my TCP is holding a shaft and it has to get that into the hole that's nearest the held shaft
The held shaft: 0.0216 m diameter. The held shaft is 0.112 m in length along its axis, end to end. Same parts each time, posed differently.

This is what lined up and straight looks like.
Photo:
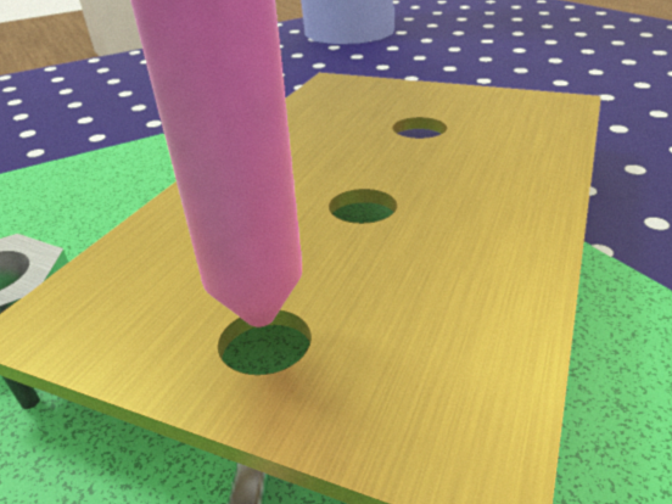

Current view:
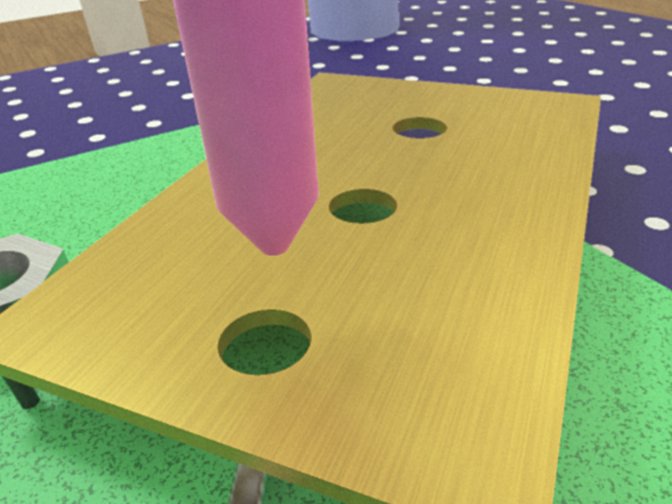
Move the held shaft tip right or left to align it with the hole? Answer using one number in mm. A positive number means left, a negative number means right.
5.6
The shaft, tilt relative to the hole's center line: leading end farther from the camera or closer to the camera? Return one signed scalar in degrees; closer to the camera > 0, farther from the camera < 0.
0
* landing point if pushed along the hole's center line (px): (284, 317)
